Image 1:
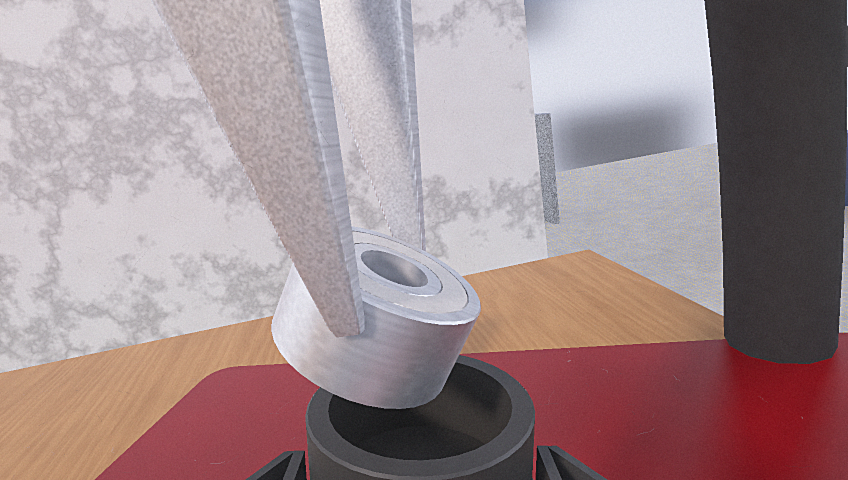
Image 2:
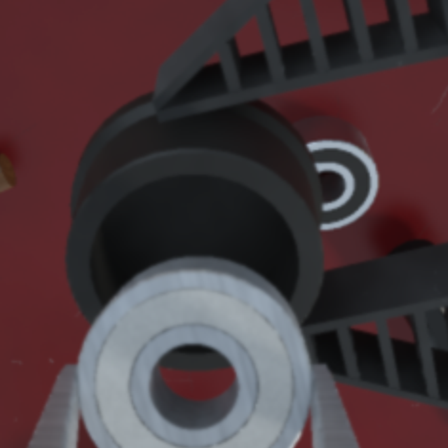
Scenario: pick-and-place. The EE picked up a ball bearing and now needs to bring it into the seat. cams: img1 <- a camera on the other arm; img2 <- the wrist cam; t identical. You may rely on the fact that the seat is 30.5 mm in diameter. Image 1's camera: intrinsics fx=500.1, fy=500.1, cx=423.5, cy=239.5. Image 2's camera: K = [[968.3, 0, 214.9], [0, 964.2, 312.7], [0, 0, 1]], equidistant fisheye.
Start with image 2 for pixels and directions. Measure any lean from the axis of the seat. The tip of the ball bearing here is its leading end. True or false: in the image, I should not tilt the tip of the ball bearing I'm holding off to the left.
False
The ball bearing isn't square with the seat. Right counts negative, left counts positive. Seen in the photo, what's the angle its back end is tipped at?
2°
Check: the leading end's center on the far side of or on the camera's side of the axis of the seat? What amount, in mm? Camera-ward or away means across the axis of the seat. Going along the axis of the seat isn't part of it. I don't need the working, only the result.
far side, 10 mm
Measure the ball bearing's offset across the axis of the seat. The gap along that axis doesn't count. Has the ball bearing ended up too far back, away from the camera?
Yes
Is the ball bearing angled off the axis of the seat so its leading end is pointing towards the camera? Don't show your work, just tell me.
no
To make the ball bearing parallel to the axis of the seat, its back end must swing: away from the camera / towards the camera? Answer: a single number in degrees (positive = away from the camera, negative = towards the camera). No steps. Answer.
24
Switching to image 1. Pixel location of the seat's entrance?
(420, 400)
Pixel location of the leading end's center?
(361, 344)
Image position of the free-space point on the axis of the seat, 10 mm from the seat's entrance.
(419, 345)
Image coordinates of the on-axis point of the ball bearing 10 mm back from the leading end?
(383, 294)
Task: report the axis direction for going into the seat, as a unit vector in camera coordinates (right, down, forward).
[0.01, 0.97, 0.23]
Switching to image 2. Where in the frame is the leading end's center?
(198, 361)
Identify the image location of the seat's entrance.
(194, 268)
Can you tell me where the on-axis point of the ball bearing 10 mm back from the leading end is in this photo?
(195, 378)
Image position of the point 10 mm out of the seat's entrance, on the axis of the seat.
(193, 306)
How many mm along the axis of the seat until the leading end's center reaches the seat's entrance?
9 mm
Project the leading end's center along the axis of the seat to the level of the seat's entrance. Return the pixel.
(199, 324)
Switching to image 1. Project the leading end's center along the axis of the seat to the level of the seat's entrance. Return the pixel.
(364, 395)
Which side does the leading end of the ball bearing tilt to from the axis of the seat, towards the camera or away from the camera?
away
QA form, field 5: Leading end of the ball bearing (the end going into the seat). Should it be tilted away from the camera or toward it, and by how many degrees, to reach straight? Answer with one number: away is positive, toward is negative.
-7°
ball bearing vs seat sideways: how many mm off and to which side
9 mm, left
